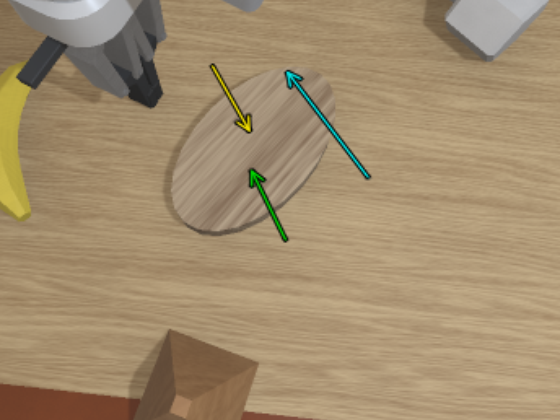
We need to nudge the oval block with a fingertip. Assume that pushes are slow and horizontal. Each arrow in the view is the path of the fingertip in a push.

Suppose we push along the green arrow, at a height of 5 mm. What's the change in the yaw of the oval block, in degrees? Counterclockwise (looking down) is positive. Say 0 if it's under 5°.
-13
